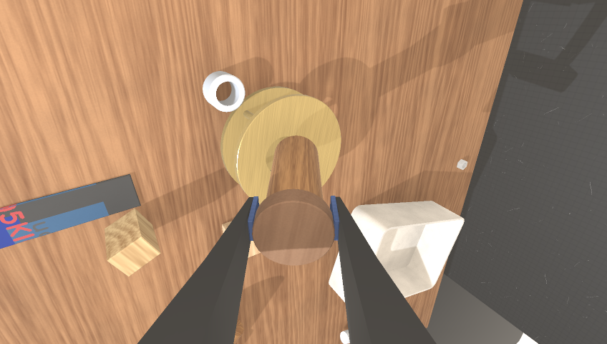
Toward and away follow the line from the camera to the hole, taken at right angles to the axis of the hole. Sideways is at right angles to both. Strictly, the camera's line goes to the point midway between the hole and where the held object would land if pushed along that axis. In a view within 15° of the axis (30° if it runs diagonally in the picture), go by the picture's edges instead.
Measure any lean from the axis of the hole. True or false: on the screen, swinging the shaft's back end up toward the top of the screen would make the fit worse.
False
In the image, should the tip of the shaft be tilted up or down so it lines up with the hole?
down
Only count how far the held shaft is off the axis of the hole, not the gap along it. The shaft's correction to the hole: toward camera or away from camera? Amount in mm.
Away from camera, 5.9 mm.
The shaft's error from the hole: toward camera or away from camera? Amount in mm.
Toward camera, 5.9 mm.
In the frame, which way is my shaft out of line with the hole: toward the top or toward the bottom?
top
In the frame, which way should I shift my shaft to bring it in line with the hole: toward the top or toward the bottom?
bottom
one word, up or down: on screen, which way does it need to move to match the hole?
down
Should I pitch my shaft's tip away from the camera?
No.
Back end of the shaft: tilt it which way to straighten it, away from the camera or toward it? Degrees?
Away from the camera, 24°
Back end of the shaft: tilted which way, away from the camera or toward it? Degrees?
Toward the camera, 24°
